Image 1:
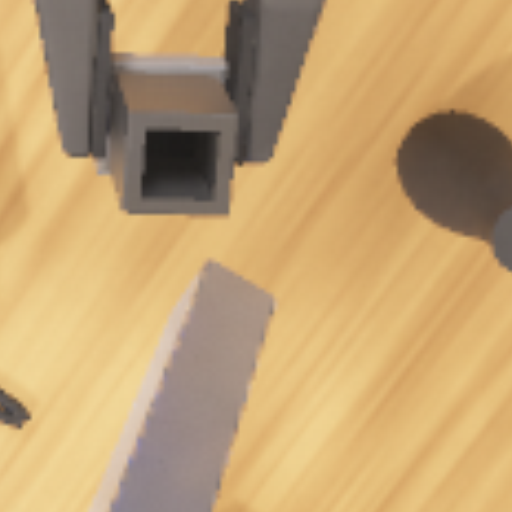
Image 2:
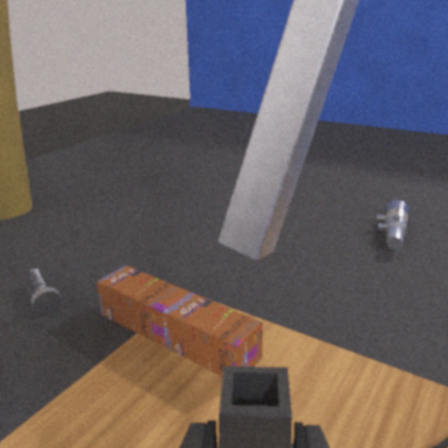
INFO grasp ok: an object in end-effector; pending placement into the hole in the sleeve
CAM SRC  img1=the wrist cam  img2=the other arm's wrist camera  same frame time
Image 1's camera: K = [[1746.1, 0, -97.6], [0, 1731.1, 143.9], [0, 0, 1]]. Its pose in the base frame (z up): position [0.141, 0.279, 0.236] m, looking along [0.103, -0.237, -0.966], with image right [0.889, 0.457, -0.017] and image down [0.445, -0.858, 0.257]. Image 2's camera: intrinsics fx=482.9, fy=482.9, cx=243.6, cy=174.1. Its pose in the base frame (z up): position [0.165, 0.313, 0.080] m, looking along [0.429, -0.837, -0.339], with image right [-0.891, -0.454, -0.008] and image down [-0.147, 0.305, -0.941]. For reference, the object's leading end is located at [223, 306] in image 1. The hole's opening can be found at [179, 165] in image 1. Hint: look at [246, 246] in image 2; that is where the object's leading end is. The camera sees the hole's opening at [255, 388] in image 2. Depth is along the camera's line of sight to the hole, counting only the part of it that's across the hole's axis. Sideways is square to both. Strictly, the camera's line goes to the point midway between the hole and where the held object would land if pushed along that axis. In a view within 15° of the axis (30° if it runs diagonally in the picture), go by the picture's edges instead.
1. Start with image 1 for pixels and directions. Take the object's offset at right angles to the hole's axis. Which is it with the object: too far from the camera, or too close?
Too far from the camera, 8.8 mm.

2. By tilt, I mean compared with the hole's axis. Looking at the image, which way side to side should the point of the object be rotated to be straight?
Left

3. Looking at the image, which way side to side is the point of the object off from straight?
Right

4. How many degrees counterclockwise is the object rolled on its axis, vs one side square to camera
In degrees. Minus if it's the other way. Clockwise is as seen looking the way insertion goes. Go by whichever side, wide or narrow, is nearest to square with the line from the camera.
-13

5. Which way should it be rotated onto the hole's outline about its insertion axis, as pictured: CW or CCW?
CCW

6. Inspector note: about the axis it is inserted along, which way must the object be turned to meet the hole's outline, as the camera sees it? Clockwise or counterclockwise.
counterclockwise
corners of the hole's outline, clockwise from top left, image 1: [145, 128], [219, 131], [213, 200], [140, 198]
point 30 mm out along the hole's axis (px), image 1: [210, 240]
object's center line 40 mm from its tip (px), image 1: [162, 478]
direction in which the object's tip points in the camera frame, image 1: [0.32, -0.37, 0.87]
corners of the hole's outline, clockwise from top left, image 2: [233, 372], [277, 372], [279, 406], [231, 405]
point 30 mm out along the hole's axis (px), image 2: [256, 267]
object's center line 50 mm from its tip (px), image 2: [320, 21]
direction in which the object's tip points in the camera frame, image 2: [-0.30, 0.94, 0.19]
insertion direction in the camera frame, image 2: [0.00, 0.96, 0.29]
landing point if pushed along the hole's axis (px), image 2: [246, 362]
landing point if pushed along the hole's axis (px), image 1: [190, 223]

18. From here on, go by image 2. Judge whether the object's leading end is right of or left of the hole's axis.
left

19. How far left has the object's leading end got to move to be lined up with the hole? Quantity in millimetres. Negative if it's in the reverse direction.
-2.1
